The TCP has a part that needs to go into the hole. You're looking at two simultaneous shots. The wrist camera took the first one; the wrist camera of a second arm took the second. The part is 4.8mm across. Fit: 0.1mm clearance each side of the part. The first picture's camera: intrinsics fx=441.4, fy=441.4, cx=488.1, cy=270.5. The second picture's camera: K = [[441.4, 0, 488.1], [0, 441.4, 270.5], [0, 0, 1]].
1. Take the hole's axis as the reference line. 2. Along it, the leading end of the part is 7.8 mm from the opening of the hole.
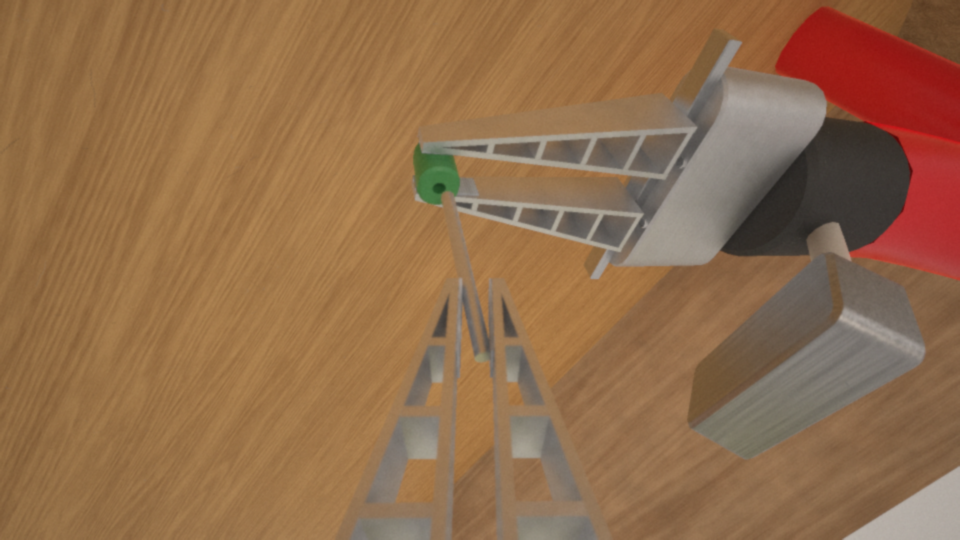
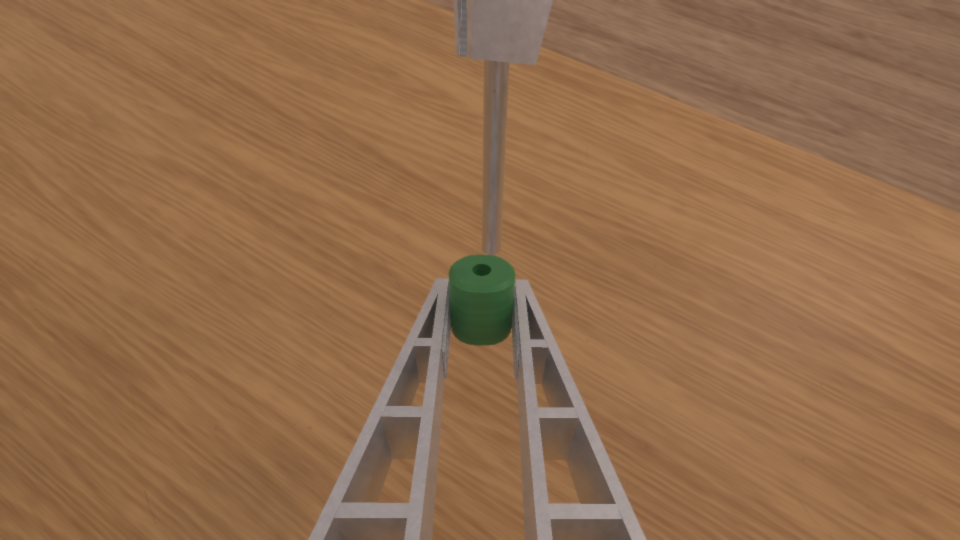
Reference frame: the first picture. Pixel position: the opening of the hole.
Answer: [439, 188]
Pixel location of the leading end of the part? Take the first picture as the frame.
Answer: [447, 196]
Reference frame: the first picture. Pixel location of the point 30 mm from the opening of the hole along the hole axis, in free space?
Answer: [451, 244]
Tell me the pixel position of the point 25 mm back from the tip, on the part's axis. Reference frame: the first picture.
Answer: [458, 245]
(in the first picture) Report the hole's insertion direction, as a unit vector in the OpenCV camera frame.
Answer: [-0.20, -0.73, 0.65]
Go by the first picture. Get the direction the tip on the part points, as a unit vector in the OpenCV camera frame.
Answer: [-0.20, -0.73, 0.65]
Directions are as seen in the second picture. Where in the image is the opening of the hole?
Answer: [481, 269]
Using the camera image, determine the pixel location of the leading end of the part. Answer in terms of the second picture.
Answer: [491, 249]
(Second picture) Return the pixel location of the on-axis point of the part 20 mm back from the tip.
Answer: [493, 174]
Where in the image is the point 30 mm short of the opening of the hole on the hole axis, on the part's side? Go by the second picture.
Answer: [483, 162]
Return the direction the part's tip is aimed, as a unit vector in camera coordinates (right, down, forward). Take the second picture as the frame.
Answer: [-0.02, 0.78, 0.62]
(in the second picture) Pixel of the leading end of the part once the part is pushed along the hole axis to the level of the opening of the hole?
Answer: [490, 273]
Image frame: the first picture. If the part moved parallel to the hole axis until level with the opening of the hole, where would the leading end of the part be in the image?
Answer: [444, 183]
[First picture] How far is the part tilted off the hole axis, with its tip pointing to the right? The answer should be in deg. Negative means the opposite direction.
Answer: 0
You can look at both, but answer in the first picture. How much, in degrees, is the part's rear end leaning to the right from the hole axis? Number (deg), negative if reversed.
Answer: 0
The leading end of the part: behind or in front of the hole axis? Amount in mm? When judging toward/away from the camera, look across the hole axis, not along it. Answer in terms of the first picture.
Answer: 2 mm in front
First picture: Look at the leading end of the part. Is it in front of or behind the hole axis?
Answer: In front
